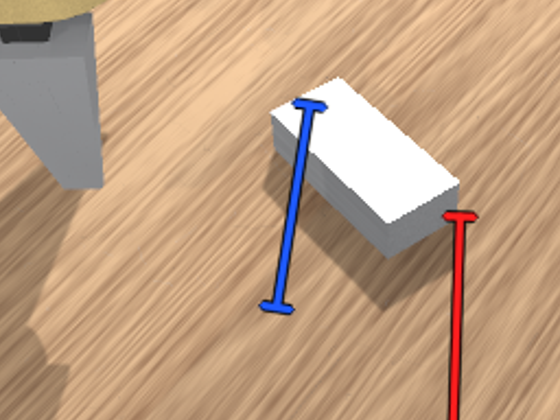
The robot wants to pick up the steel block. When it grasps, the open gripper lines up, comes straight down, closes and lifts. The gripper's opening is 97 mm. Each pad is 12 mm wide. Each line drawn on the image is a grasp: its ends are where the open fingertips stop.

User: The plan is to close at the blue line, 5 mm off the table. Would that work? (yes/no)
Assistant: no
